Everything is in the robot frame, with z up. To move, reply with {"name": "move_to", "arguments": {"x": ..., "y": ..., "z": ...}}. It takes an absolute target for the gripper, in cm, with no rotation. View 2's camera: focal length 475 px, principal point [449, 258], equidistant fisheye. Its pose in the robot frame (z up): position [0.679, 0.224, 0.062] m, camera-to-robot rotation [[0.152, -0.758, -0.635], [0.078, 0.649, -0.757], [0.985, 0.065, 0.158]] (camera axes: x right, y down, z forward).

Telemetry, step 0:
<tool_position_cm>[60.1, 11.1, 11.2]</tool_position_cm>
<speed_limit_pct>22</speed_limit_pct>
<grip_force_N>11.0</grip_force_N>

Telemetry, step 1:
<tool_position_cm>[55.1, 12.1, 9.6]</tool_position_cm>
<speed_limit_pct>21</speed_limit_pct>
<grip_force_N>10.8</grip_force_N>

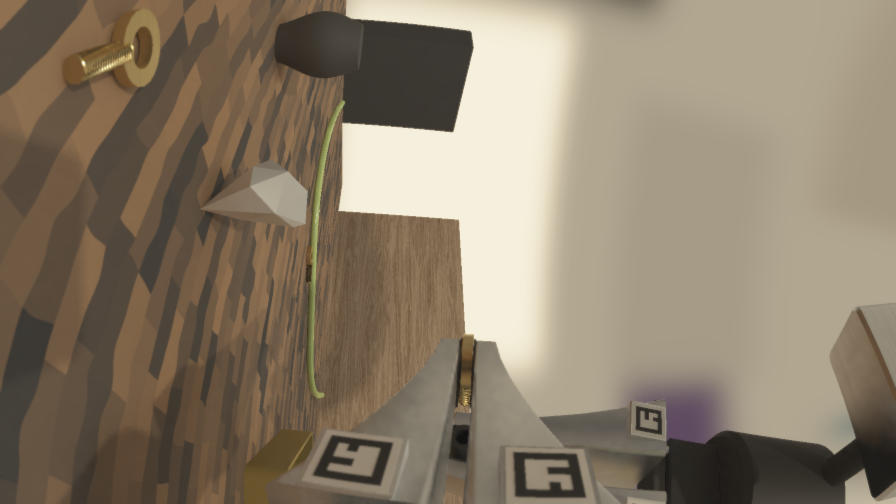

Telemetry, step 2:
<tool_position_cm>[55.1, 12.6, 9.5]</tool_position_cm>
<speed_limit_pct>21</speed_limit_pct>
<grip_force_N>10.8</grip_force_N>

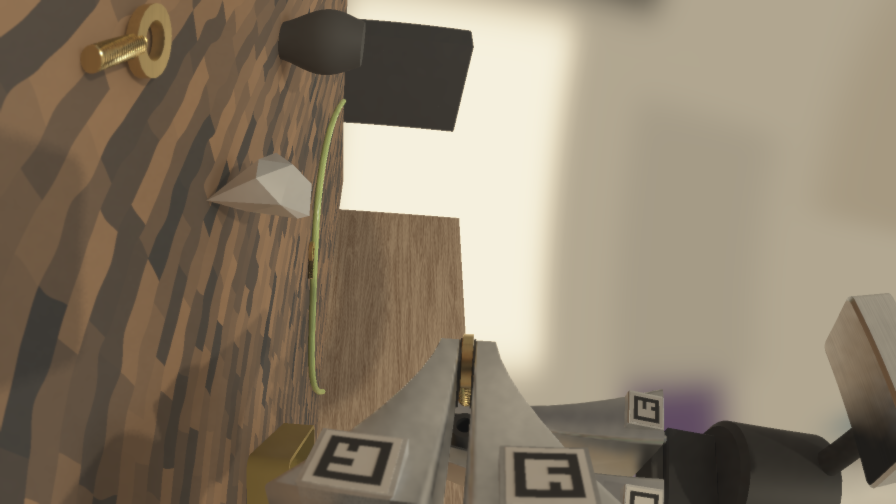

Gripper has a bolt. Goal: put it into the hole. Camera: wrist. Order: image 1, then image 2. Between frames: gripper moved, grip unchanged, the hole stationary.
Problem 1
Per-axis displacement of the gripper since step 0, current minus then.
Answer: [-5.0, 1.5, -1.7]
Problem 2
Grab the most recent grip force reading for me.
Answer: 10.8 N
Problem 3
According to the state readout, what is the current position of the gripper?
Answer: [55.1, 12.6, 9.5]
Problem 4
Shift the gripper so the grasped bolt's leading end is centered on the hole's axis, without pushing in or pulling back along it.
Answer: {"name": "move_to", "arguments": {"x": 55.1, "y": 13.0, "z": 9.4}}
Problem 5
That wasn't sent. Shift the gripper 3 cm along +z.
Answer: {"name": "move_to", "arguments": {"x": 55.1, "y": 12.6, "z": 12.5}}
